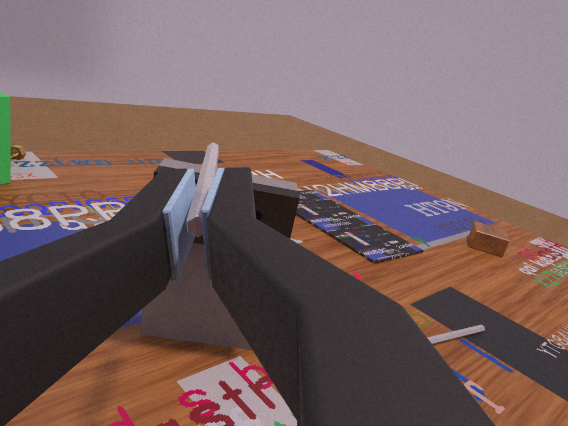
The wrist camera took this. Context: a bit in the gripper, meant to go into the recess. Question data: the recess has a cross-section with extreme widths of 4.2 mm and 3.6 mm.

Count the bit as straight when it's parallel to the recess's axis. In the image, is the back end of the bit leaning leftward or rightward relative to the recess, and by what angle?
Rightward, 3°
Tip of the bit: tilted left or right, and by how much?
Left by 3°
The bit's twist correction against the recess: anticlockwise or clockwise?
The twist correction is clockwise.
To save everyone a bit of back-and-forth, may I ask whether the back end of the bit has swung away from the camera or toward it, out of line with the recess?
Toward
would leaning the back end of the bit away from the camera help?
yes
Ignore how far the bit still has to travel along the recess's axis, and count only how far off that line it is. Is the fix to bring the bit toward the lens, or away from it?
Away from the lens, 23 mm.
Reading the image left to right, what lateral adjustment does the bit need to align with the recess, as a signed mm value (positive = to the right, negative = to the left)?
+18 mm
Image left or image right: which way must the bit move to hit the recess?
Image right
